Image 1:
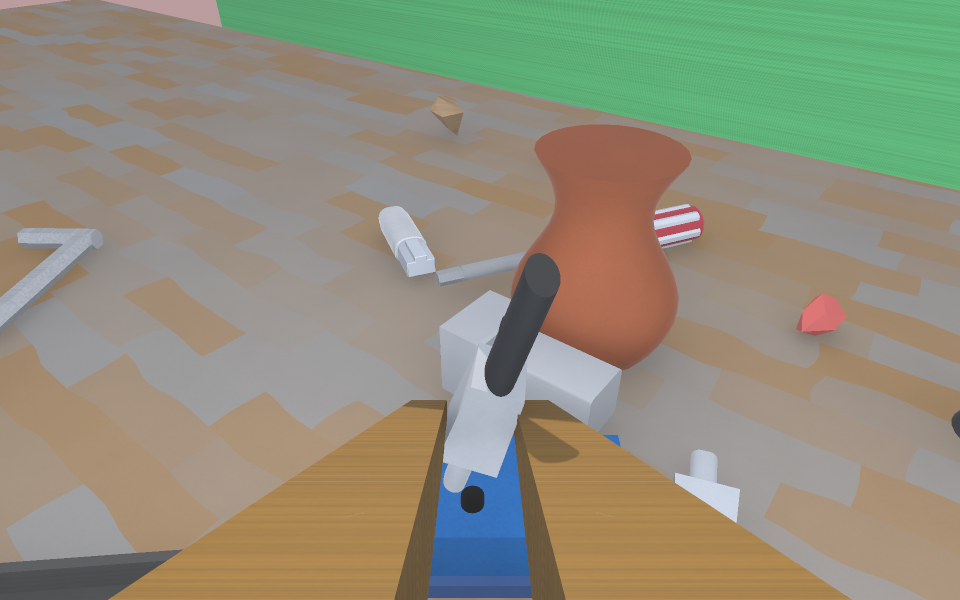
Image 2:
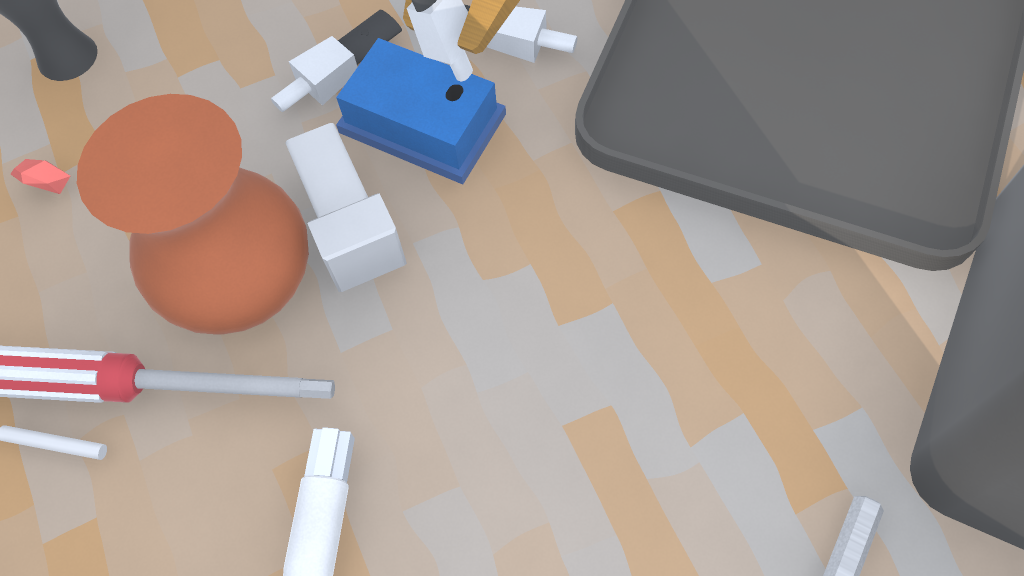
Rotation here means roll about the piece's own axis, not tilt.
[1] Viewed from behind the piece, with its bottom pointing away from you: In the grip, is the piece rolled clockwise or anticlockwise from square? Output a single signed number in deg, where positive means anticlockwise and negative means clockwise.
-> -7
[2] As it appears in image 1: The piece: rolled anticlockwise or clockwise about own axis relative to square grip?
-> Clockwise
